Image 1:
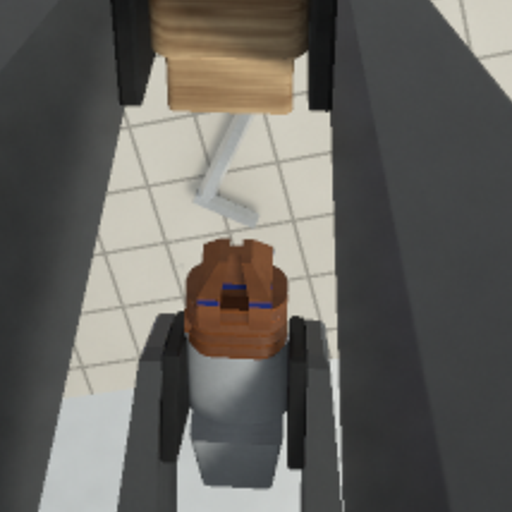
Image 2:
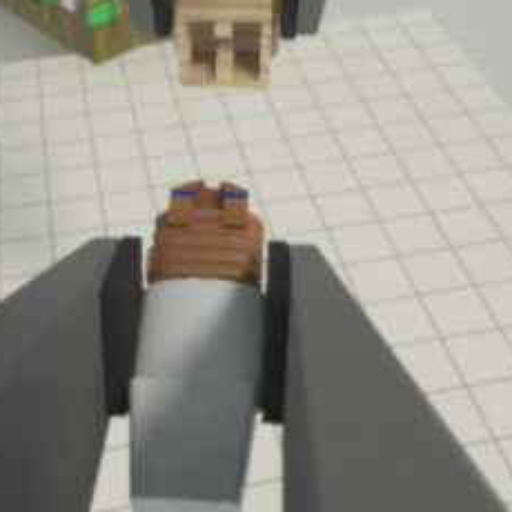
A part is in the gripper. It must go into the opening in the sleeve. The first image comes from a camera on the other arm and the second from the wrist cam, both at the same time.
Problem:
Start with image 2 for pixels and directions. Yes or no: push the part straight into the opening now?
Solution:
Yes. It's lined up and straight, so guide it straight in.
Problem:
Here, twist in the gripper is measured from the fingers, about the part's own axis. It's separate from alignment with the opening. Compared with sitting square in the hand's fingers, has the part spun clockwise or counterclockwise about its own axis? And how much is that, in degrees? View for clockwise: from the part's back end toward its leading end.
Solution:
0°
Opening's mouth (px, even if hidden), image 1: [233, 77]
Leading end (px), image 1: [236, 250]
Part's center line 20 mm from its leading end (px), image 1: [237, 352]
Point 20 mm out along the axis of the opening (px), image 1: [235, 205]
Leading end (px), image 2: [212, 191]
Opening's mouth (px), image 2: [223, 52]
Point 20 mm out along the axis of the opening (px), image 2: [215, 147]
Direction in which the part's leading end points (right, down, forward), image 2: [0.07, -0.82, 0.57]
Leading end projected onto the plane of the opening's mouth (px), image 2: [223, 53]
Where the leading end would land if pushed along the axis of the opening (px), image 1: [233, 76]
